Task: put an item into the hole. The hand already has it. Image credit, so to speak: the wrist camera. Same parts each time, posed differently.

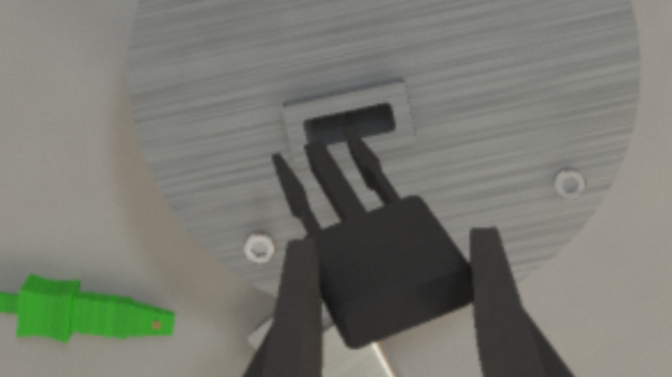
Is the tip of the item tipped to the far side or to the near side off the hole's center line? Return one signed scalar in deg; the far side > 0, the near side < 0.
-9
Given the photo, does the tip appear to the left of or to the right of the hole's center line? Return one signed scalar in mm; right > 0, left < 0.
-5.8
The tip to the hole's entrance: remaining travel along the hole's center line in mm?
18.0 mm

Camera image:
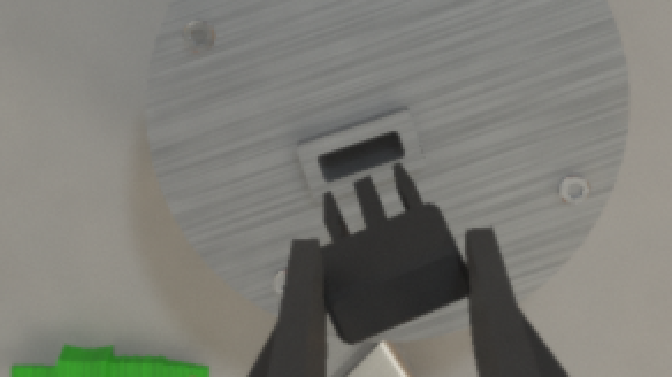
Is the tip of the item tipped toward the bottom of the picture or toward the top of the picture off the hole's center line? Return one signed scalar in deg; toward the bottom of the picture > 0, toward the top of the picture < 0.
-3
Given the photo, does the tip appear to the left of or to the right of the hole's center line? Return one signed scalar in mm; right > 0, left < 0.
0.0
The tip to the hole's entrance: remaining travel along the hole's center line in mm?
Hard to tell when looking along the axis: about 10 to 36 mm. A side view would settle it.

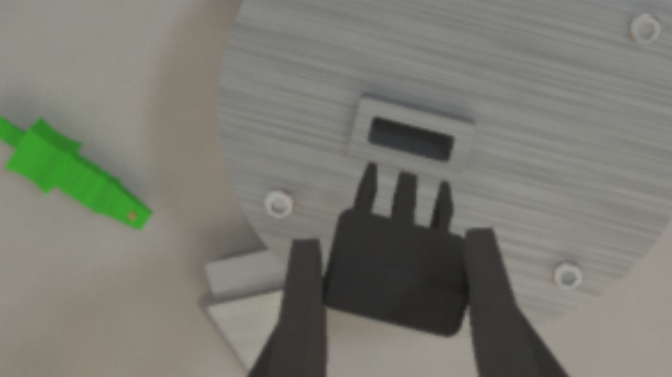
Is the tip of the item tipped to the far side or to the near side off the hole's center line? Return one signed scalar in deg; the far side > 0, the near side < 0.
0
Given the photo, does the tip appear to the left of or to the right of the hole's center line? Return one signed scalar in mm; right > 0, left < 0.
-0.2
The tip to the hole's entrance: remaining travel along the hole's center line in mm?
28.7 mm

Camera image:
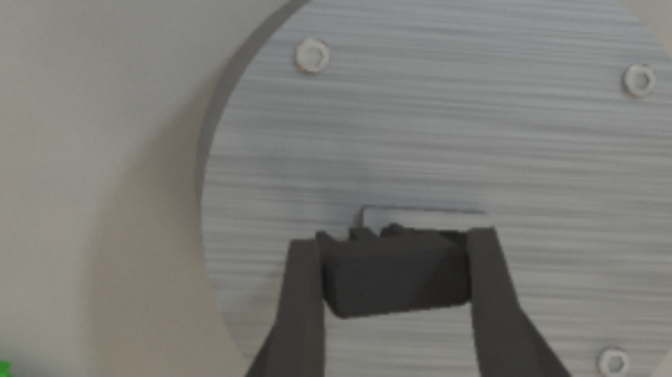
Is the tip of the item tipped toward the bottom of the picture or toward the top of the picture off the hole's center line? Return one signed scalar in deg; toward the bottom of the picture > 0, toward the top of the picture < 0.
3
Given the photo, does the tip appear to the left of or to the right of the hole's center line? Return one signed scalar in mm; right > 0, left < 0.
-12.4
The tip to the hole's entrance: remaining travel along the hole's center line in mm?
Hard to tell when looking along the axis: about 0 to 10 mm. A side view would settle it.

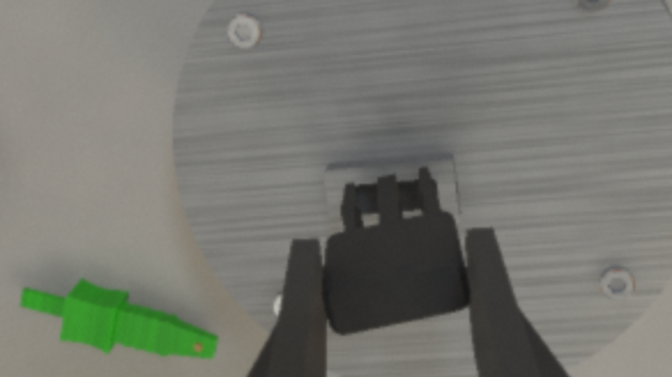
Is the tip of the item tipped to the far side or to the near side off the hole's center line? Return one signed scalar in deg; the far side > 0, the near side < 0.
4
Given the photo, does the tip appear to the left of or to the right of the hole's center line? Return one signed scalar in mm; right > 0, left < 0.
-0.7
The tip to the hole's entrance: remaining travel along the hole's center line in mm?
2.5 mm

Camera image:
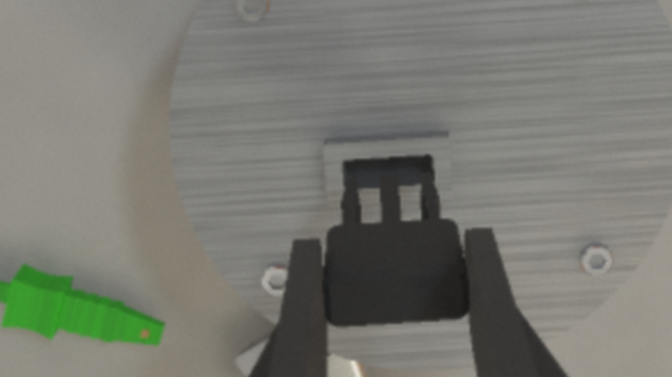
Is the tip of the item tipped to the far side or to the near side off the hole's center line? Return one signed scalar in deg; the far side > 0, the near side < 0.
0
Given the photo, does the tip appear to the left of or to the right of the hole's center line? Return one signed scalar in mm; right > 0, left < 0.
0.0
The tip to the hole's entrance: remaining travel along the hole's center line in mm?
10.0 mm

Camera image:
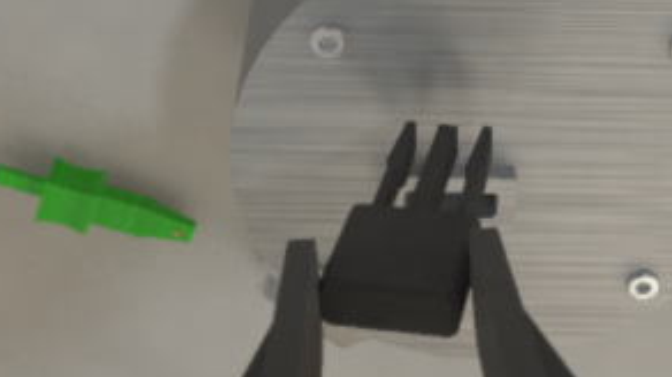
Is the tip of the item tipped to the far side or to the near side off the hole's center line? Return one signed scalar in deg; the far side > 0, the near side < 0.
6
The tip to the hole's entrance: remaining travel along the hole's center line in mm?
2.1 mm
